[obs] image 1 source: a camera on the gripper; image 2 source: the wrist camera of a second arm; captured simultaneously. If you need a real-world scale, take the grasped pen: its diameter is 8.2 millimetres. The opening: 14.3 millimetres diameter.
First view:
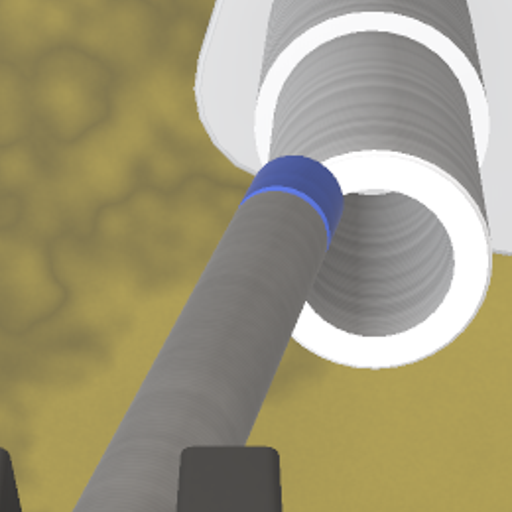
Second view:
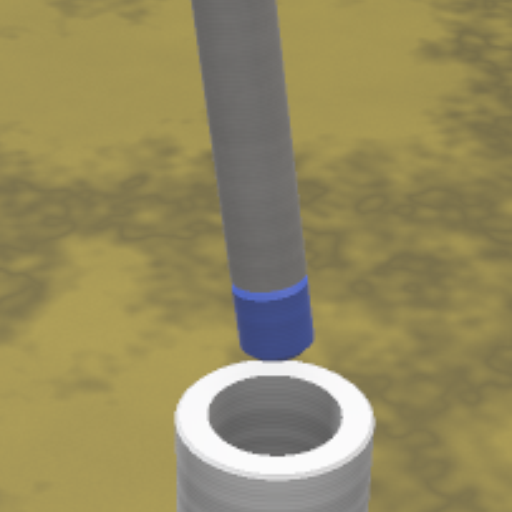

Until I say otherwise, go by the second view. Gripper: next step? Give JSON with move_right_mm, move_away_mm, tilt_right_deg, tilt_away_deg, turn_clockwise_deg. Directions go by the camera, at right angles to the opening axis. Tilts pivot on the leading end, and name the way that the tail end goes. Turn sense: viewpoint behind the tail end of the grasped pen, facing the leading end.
{"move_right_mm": -0.1, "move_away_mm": -9.8, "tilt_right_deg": 8, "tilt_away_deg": -5, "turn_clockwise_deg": 0}

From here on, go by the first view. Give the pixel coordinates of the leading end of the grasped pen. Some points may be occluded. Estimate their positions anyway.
(298, 195)

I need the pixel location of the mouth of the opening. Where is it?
(374, 264)

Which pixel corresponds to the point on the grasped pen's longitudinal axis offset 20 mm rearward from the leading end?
(251, 293)

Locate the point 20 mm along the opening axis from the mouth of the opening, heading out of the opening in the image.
(377, 360)

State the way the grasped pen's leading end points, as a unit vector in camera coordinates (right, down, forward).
[0.16, -0.51, 0.85]

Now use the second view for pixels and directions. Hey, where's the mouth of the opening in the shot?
(275, 414)

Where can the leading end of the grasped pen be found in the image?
(278, 348)

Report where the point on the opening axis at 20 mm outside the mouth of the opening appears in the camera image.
(279, 251)

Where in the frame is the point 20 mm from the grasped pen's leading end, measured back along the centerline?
(256, 180)

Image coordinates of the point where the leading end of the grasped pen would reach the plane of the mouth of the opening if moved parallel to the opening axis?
(277, 361)

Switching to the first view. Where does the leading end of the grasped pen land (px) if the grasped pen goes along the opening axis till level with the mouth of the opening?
(299, 188)
